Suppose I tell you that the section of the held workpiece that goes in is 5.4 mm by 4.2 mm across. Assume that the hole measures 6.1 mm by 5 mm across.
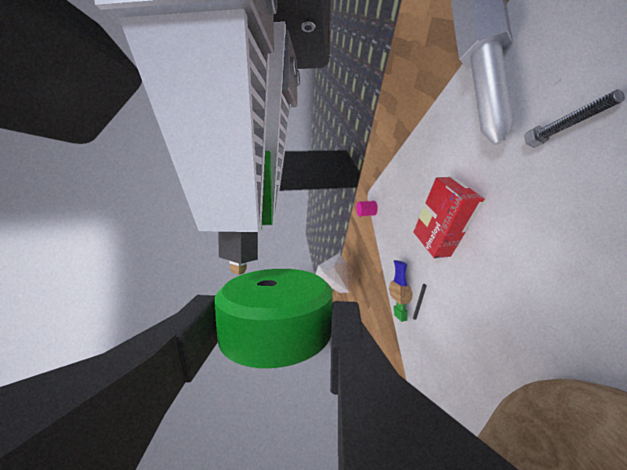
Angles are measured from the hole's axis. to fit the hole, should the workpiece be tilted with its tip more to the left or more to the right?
right
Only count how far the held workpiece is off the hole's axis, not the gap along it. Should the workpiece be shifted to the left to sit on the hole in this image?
No
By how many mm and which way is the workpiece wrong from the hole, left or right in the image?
9 mm left
